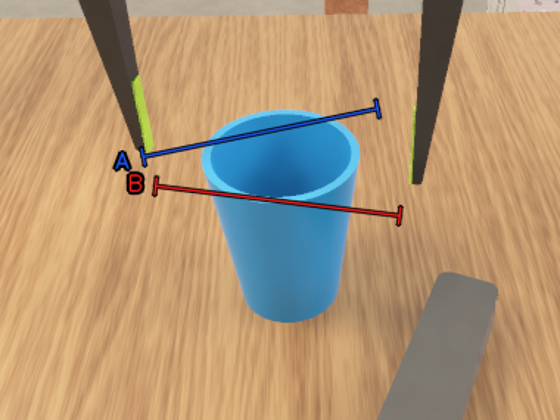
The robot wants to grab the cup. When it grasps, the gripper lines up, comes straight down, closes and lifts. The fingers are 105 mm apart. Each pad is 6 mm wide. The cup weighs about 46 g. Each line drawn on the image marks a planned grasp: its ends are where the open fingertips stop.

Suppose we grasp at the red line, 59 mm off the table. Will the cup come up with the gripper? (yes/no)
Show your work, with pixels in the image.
Open fingertips: (155, 186) and (399, 215)
Way in: clear.
The fingers overlap it by 20 mm from their tips.
Width at the pads: 61 mm
Once gripped, the pads press on it about 10° from head-on.
Weight: about 46 g
Center of mass: (286, 227), 8 mm horizontally from the middle of where it's gripped
The pads can hold that.
Answer: yes
